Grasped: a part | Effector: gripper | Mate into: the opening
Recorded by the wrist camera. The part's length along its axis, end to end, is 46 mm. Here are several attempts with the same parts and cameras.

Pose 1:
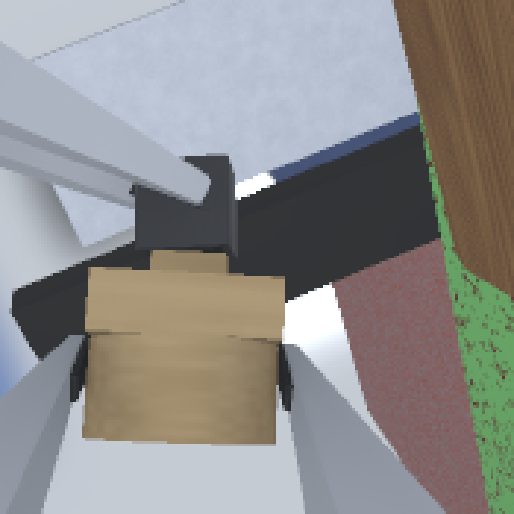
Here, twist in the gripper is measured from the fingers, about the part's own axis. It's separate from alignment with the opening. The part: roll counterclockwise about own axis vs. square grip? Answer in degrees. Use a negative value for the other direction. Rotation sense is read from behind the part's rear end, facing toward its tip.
0

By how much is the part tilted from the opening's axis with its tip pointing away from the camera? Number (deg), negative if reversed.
-2

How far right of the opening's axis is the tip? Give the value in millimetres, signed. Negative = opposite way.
0.5

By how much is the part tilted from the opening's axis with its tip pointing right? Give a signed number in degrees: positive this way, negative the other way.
3

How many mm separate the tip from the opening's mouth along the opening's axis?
0.8 mm

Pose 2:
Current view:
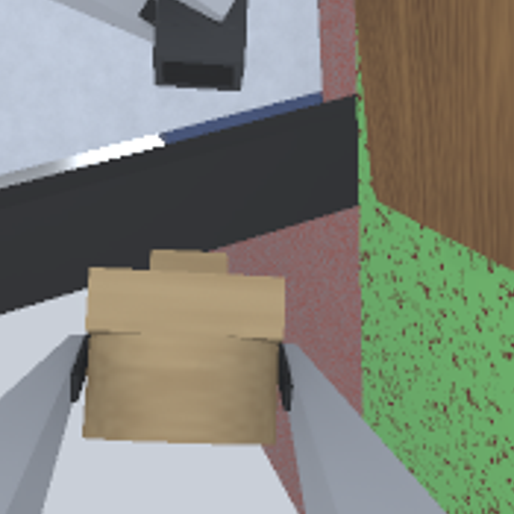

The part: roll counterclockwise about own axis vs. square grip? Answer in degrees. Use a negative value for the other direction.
0

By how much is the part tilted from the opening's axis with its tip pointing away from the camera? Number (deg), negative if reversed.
0

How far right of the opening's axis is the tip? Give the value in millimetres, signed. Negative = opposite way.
0.0

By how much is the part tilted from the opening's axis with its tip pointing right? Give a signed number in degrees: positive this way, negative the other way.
0

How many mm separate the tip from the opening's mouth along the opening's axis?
50.5 mm

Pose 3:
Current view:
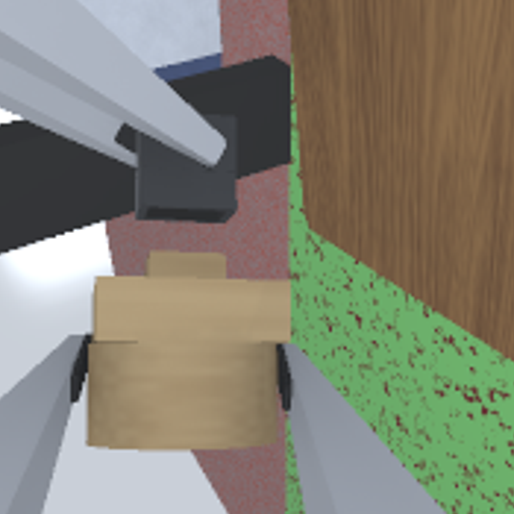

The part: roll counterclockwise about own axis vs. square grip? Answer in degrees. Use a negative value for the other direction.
-9

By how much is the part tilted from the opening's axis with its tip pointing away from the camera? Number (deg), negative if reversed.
0

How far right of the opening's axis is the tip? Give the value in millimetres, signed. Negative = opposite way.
-0.1

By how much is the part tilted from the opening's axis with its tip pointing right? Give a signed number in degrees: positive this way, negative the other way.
0

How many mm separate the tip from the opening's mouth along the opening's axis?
10.6 mm

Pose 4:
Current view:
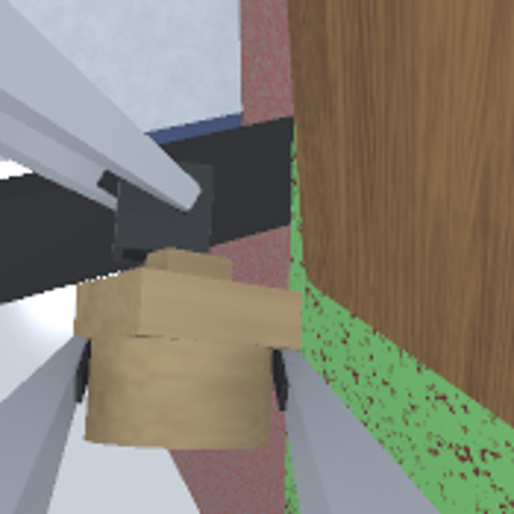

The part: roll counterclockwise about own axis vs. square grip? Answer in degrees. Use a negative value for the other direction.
-31

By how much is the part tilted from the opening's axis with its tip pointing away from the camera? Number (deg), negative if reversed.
-4

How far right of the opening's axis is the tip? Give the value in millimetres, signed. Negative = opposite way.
7.7

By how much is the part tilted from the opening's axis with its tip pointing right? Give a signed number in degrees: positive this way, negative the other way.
0

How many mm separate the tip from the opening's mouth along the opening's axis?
0.7 mm

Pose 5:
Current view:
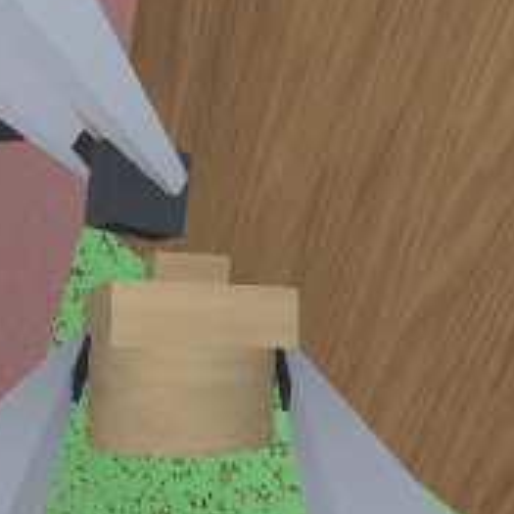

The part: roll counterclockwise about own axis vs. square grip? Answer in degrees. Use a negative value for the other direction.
-18

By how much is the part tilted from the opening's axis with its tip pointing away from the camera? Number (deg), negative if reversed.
-3

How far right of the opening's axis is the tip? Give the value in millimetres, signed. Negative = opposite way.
14.4

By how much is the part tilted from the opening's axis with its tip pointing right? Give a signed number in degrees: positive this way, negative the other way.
-5

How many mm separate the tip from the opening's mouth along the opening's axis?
9.0 mm

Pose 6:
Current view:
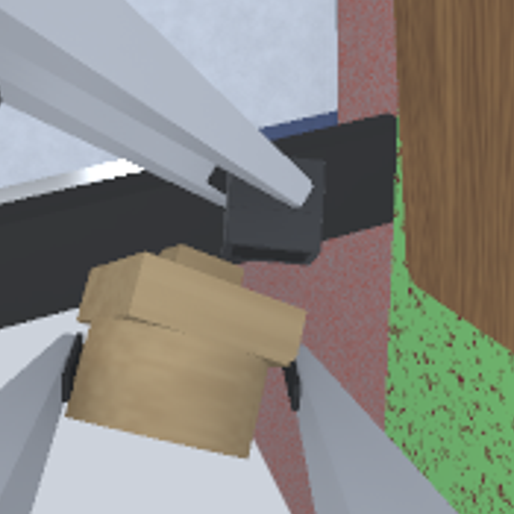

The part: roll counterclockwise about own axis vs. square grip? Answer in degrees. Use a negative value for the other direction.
-27

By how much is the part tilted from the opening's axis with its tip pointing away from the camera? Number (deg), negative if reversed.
1

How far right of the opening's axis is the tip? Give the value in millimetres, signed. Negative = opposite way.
-17.0

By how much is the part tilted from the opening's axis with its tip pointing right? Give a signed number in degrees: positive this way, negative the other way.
9

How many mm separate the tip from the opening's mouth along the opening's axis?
2.7 mm

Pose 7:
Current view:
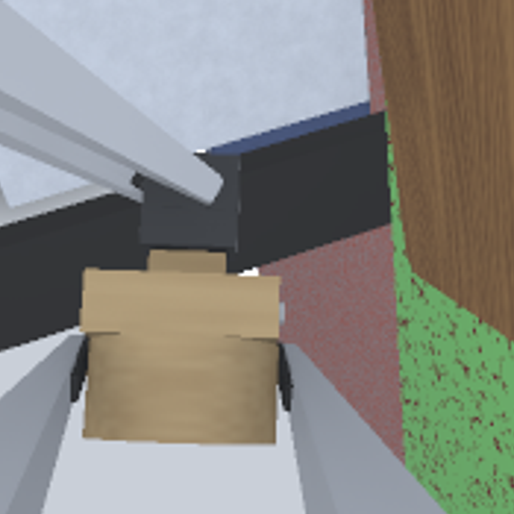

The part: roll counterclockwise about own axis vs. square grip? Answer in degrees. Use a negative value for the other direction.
4

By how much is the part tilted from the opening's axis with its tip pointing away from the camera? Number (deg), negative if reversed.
0

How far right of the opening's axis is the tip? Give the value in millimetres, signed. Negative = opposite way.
-0.1

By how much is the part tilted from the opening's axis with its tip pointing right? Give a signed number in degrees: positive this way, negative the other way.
0

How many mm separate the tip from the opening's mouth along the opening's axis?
0.8 mm

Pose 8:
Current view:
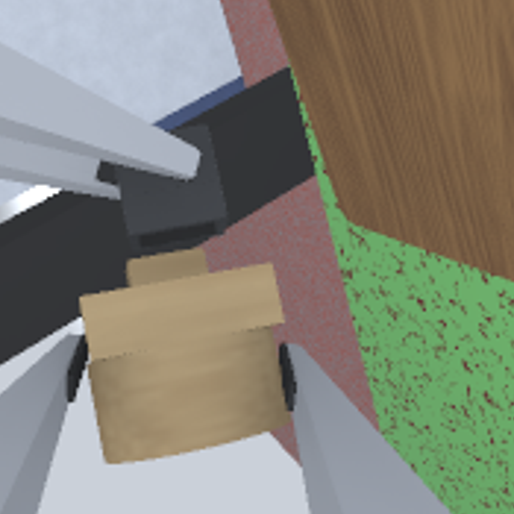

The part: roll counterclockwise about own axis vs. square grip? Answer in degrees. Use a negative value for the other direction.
-8

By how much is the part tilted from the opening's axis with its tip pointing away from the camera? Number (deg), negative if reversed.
-5

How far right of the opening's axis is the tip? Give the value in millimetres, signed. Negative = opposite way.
-4.9

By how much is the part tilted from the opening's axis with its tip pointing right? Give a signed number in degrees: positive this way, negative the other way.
0

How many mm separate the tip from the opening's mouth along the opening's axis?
3.7 mm
